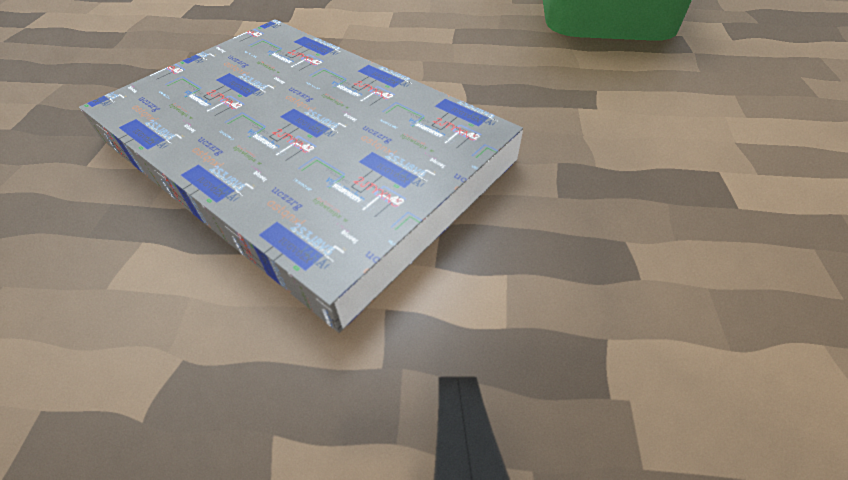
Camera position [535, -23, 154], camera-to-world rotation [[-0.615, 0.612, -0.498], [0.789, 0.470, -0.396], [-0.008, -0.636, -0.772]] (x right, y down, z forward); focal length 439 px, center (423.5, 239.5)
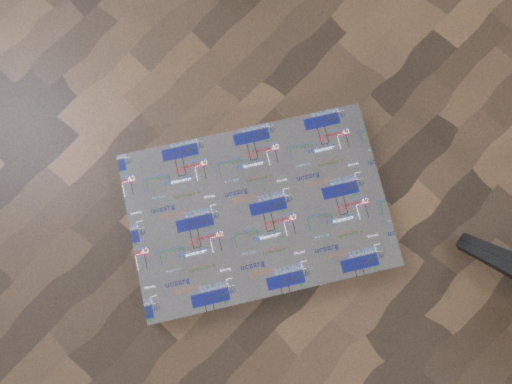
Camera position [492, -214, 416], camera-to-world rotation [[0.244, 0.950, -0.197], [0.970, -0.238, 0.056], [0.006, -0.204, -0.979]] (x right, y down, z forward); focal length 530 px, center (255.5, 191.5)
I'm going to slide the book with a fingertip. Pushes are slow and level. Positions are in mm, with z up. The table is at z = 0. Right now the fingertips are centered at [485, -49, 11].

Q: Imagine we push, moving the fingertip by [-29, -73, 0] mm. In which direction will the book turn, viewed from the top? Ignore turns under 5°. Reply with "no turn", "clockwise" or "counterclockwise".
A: no turn
